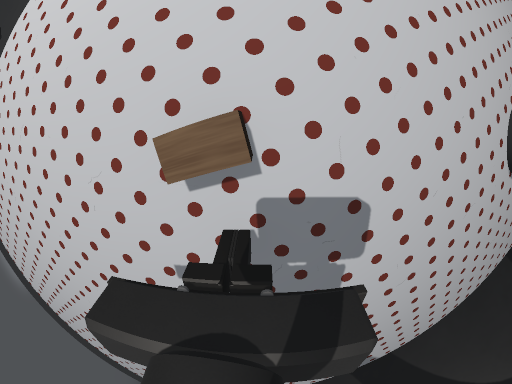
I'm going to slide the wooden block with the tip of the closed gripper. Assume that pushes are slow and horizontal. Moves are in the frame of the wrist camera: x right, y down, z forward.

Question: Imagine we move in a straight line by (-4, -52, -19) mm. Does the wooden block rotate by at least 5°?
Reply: Yes
